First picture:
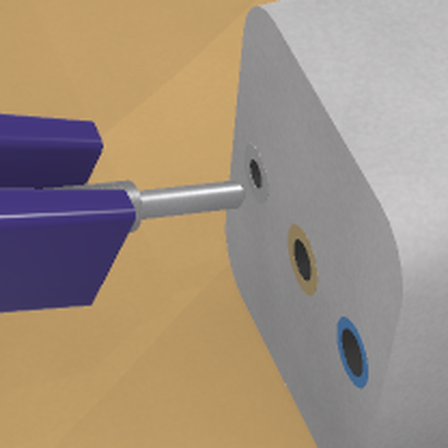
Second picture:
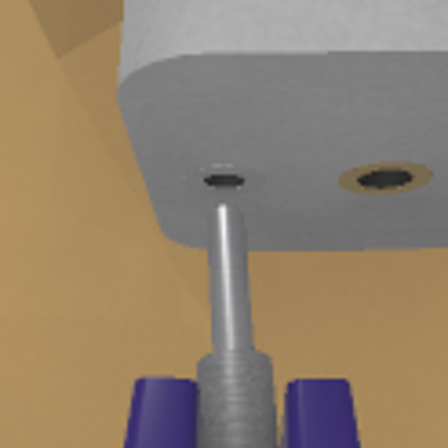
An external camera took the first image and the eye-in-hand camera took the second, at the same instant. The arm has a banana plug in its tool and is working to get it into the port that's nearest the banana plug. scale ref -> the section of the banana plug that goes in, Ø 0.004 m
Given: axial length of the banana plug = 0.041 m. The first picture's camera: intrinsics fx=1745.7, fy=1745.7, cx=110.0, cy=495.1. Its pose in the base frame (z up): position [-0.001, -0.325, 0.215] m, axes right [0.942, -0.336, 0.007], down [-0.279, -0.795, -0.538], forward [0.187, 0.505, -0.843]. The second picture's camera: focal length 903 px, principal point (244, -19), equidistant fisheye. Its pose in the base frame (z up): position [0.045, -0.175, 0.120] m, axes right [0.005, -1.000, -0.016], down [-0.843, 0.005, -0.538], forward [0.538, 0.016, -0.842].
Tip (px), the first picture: (239, 194)
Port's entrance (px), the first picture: (256, 173)
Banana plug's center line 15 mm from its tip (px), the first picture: (148, 204)
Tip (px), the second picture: (224, 212)
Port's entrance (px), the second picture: (224, 180)
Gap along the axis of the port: 2.3 mm
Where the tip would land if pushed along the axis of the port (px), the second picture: (225, 191)
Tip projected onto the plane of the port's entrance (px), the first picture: (254, 190)
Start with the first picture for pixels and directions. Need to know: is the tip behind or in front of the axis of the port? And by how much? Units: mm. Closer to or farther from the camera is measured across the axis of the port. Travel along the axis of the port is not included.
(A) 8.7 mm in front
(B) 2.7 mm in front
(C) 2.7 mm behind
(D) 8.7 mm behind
C
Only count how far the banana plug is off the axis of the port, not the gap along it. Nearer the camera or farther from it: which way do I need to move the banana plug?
Nearer the camera.
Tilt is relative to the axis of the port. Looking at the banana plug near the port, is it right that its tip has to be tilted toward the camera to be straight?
Yes
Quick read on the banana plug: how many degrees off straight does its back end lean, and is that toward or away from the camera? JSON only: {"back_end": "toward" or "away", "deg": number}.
{"back_end": "toward", "deg": 15}
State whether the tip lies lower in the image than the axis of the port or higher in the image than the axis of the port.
Lower
